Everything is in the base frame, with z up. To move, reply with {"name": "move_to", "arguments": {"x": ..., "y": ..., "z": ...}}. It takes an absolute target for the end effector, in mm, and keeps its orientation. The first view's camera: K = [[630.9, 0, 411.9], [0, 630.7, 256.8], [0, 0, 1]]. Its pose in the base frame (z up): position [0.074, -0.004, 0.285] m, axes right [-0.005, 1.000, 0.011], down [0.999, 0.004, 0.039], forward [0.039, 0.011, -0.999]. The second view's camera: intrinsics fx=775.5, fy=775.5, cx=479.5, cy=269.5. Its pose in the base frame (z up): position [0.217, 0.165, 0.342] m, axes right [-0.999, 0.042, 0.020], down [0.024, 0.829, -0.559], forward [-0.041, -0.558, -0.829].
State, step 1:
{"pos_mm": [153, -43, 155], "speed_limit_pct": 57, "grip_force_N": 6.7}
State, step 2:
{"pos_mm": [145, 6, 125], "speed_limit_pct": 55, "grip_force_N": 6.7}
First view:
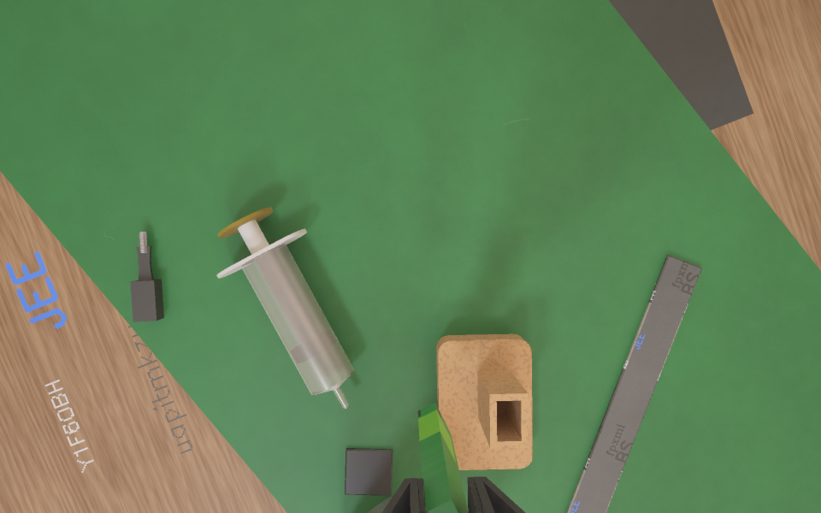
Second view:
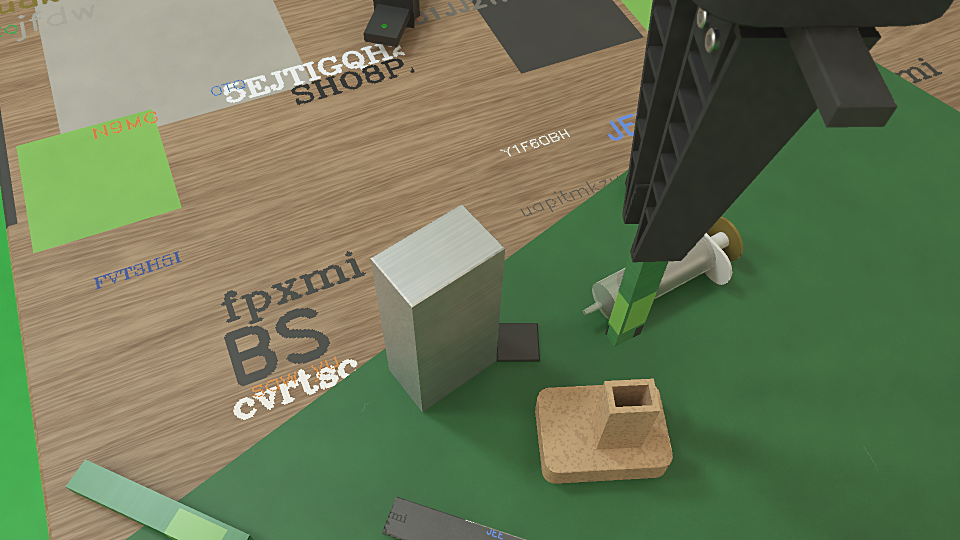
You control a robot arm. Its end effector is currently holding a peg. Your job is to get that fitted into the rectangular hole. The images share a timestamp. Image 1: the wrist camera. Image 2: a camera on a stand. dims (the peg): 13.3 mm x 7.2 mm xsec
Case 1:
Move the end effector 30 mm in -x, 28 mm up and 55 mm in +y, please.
{"name": "move_to", "arguments": {"x": 115, "y": 61, "z": 153}}

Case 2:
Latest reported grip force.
6.7 N

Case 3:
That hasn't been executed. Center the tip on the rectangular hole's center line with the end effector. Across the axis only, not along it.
{"name": "move_to", "arguments": {"x": 145, "y": 34, "z": 125}}

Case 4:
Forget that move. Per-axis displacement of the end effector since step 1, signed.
[-8, 49, -30]
